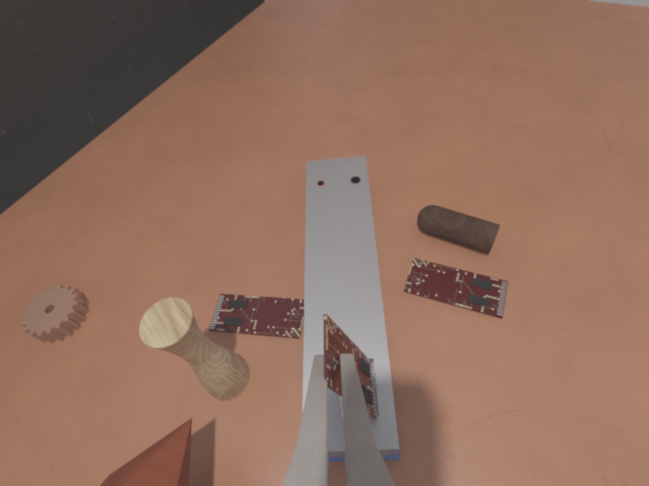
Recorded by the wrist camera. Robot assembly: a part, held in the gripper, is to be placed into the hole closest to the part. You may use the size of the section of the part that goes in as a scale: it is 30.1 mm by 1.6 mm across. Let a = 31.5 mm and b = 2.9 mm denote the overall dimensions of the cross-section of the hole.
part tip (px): (373, 389)
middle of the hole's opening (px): (373, 386)
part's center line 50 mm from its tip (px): (341, 361)
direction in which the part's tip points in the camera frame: [0.38, 0.54, 0.75]
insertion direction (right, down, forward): [0.11, 0.57, 0.81]
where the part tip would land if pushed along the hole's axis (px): (373, 392)
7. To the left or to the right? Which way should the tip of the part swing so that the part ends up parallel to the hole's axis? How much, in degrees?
left, 16.1°
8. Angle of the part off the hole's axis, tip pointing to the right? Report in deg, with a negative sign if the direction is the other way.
16.1
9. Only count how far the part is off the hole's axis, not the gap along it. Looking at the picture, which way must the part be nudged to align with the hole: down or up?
Up
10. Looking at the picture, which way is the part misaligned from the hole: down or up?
Down
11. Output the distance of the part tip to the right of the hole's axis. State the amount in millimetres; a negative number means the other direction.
-0.4
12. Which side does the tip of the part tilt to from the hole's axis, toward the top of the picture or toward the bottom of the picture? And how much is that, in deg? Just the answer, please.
down, 0.9°
